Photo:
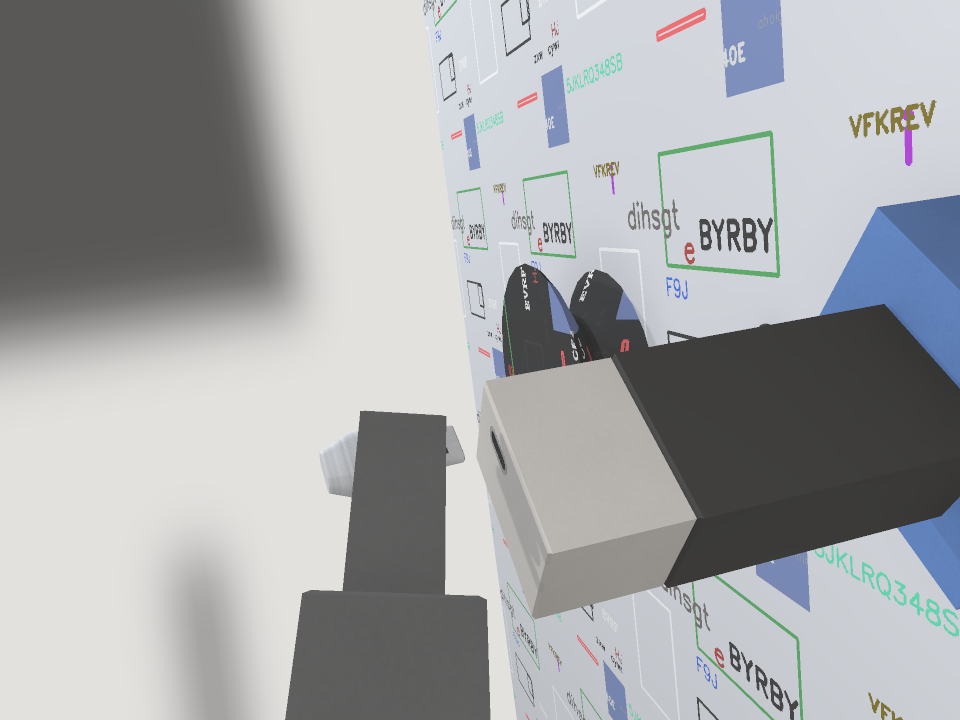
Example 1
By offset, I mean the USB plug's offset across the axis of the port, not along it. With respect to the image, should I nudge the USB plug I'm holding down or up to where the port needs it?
down
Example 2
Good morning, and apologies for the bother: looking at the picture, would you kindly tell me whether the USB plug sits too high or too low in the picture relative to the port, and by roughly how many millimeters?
Too high, by 3 mm
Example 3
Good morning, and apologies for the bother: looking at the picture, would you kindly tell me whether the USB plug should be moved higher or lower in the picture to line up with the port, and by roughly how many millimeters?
Lower, by 3 mm
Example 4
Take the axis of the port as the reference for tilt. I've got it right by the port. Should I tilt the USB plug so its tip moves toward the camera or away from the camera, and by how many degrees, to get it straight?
Tip toward the camera, 5°
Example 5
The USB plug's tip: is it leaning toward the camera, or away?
away
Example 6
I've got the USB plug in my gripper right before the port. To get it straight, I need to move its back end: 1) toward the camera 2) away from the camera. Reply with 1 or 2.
2
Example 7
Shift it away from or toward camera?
Toward
